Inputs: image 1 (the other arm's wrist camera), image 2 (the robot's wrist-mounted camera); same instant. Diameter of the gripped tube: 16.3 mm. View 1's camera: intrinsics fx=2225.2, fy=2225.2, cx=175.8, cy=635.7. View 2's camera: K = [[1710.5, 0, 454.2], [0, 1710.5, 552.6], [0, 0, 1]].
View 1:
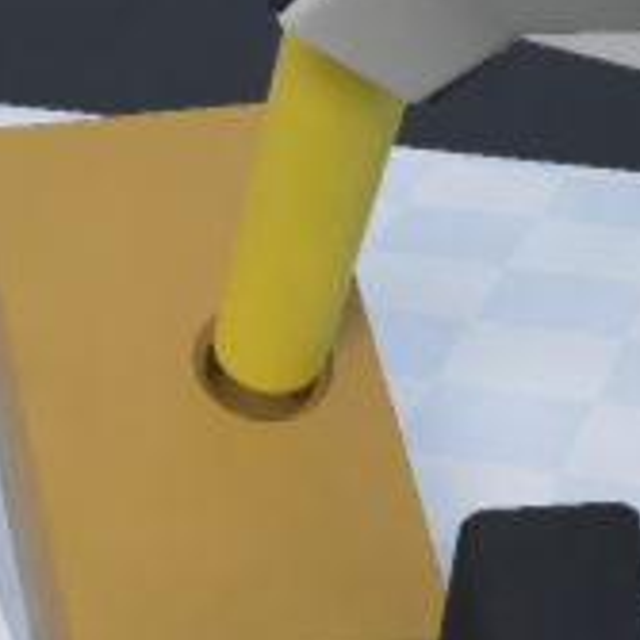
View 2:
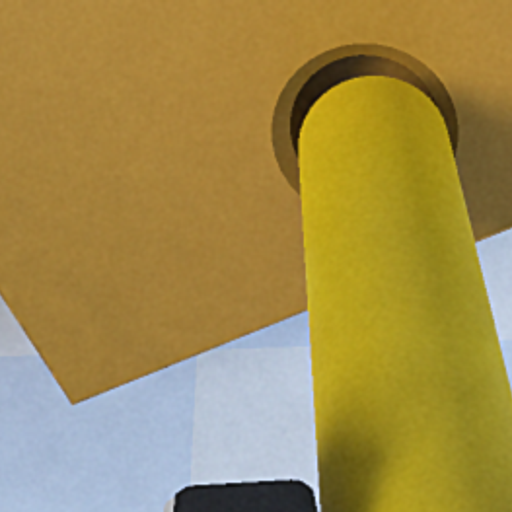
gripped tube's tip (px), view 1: [270, 344]
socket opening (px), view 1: [263, 361]
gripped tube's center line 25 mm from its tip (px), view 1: [300, 233]
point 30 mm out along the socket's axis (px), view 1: [300, 236]
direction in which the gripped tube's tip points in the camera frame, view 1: [-0.12, 0.47, 0.87]
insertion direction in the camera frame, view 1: [-0.12, 0.43, 0.89]
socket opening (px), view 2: [365, 135]
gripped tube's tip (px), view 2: [374, 149]
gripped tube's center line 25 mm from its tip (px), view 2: [389, 250]
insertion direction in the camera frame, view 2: [-0.06, -0.59, 0.80]
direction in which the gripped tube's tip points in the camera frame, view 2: [-0.10, -0.58, 0.81]
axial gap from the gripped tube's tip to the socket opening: 3.0 mm
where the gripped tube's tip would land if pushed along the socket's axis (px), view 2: [373, 138]
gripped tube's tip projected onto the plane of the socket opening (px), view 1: [267, 356]
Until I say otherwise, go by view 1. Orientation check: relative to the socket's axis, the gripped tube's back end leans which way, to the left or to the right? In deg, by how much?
1° left
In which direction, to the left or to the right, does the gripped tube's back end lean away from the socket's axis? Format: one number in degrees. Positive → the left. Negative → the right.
1
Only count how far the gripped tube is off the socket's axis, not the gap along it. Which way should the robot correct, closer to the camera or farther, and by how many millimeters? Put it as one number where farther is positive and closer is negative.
-0.9 mm
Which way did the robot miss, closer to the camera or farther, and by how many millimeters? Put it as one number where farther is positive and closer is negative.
+0.9 mm
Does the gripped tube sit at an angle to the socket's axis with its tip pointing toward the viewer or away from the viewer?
toward
